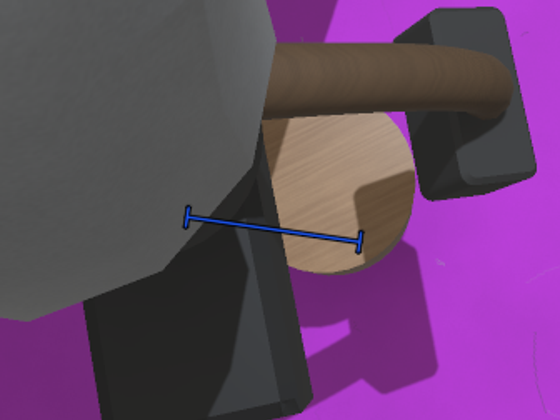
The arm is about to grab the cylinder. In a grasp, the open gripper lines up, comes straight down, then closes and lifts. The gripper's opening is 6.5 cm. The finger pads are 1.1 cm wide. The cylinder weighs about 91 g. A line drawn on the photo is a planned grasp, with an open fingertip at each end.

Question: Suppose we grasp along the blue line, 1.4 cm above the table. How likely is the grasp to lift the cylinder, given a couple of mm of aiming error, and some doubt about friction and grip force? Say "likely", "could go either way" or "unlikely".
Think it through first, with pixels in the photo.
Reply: Open fingertips: (187, 217) and (359, 241)
Way in: a finger hits the cylinder at (359, 221).
Answer: unlikely
